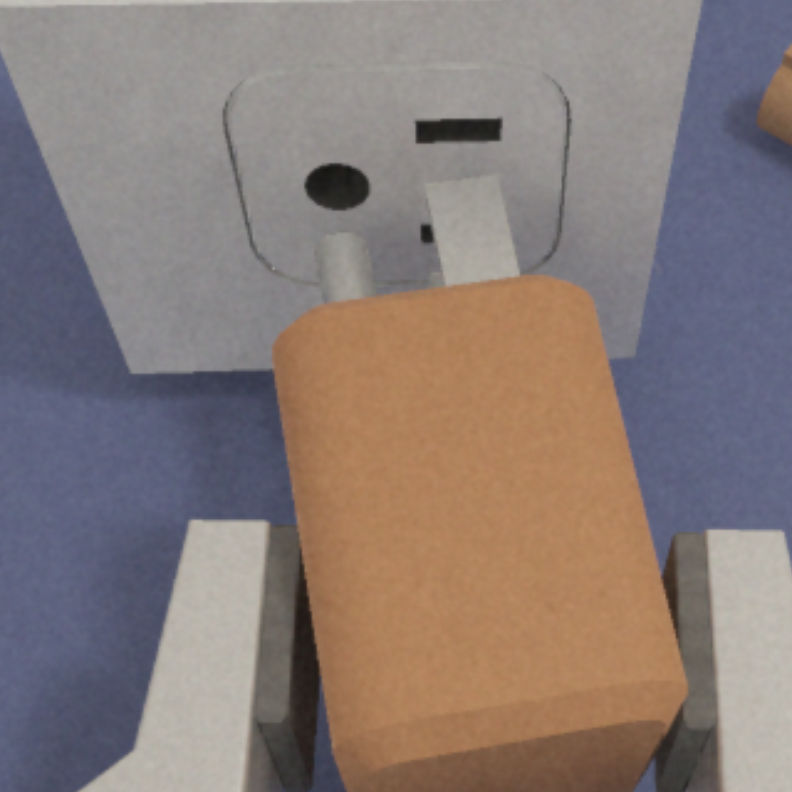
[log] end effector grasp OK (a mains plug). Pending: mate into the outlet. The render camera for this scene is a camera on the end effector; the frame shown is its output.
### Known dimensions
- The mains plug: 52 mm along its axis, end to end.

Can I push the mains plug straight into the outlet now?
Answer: Not yet. Tilt the mains plug's rear end 8° left and 4° to the near side, pivoting on its tip. Move the mains plug 1.8 mm to the near side. Then push it straight in.
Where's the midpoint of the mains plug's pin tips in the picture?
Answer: (404, 236)
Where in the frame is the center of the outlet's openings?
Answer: (402, 185)
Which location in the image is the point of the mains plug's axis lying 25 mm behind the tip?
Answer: (453, 481)
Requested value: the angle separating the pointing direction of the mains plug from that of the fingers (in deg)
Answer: 13°
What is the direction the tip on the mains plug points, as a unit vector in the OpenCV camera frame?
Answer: [-0.19, -0.93, 0.30]
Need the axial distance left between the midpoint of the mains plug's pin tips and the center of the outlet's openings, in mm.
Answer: 4.1 mm
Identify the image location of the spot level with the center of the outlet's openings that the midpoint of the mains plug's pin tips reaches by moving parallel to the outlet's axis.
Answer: (403, 200)
